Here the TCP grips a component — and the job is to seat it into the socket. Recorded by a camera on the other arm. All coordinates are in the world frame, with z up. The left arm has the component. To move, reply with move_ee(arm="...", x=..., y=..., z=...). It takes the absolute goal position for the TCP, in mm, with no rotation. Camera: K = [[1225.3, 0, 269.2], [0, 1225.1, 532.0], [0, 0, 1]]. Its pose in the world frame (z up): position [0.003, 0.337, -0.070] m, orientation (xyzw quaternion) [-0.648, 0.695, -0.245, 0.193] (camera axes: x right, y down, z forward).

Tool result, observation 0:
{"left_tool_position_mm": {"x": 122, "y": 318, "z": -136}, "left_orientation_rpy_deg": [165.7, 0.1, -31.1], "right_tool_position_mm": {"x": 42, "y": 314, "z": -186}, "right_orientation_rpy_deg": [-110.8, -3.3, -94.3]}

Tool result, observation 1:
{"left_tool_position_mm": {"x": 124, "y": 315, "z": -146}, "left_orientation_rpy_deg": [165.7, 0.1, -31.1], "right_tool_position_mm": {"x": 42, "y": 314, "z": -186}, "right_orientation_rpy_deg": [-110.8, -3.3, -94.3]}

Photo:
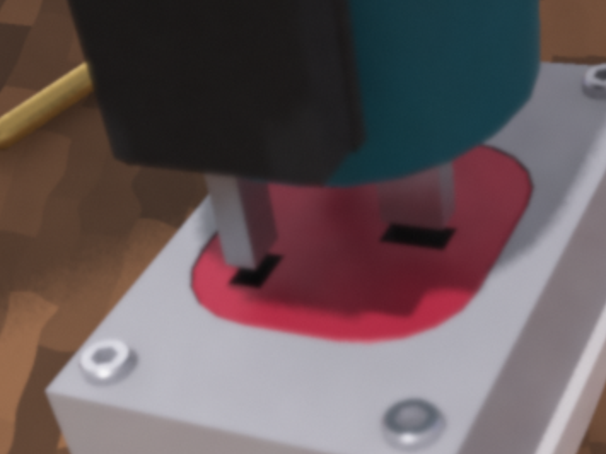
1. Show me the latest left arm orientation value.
[165.7, 0.1, -31.1]
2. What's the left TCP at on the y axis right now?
315
